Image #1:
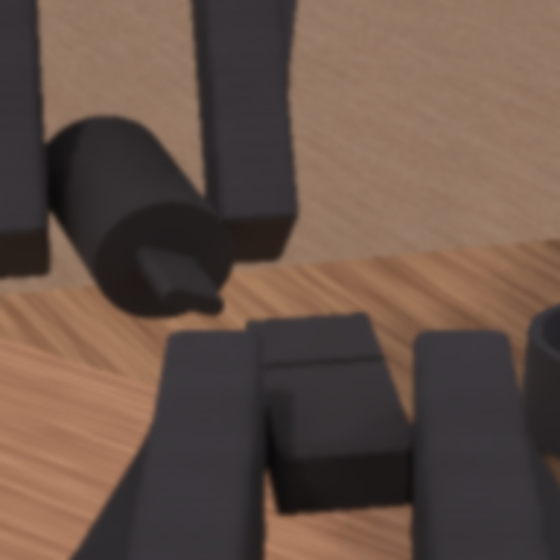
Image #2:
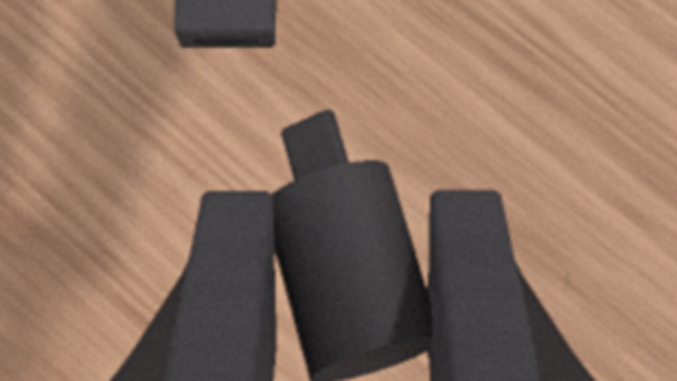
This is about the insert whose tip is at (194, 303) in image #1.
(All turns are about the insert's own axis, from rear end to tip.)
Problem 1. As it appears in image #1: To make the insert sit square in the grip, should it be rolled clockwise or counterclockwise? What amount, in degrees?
counterclockwise, 27.3°

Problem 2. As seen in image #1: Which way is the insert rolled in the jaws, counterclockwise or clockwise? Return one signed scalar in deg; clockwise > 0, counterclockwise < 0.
27.3

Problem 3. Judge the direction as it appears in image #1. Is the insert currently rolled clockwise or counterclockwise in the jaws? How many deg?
clockwise, 27.3°

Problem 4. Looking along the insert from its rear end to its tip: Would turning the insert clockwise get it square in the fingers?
yes
